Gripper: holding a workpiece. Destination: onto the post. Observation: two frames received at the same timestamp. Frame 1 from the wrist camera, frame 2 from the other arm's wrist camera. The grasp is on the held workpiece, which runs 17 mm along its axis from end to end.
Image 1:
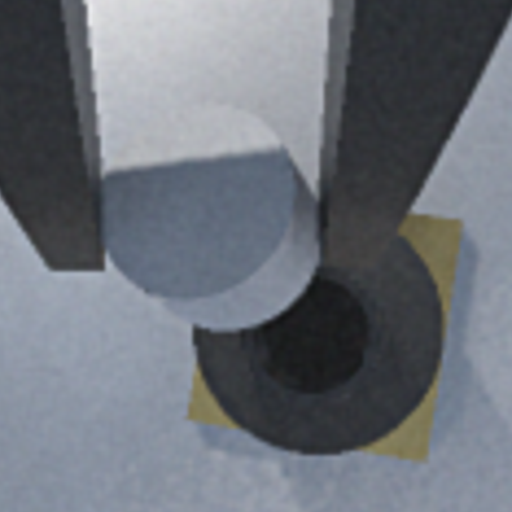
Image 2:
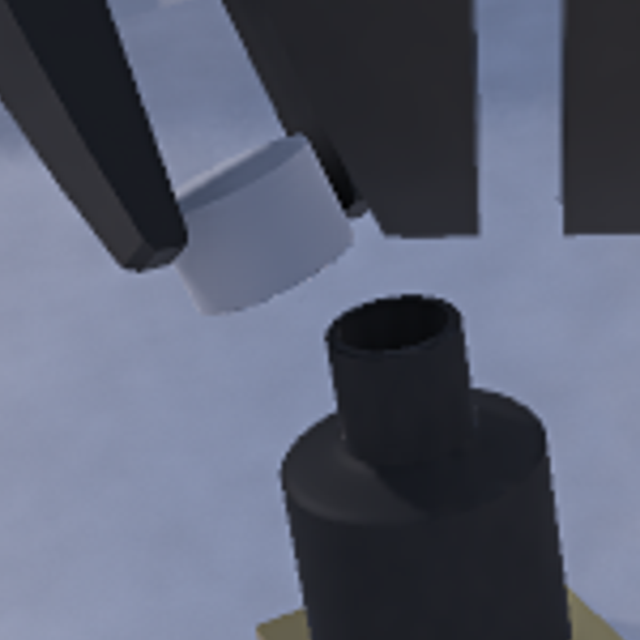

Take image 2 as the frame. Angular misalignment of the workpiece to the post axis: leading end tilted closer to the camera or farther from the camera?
Closer
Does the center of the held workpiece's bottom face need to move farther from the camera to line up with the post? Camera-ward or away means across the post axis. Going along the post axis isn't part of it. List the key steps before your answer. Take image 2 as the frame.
Leading end at [277, 272], post at [393, 324]
Gap along the axis ≈ 8.8 mm
Pushed straight on, it lands at [286, 323]
Its miss has a component of 20.0 px farther from the camera
Scale that way ≈ 2.76 px/mm
Offset = 20.0 / 2.76 = 7.2 mm
Answer: No
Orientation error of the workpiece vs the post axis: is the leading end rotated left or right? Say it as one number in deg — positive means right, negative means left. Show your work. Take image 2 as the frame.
Leading end at [277, 272]
10 mm back along its center line: [248, 216]
If it were straight, that would be at [266, 214]
The difference has a component of 18.7 px left
At about 6.54 px/mm, that's 18.7 / 6.54 = 2.9 mm
Its rear end leans asin(2.9 / 10) = 17° that way, so its leading end points right
Answer: 17
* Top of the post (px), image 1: [311, 334]
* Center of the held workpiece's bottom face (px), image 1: [231, 238]
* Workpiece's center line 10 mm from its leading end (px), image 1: [210, 216]
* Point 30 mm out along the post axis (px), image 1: [300, 345]
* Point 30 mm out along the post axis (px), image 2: [364, 145]
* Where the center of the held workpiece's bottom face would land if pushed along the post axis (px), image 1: [237, 241]
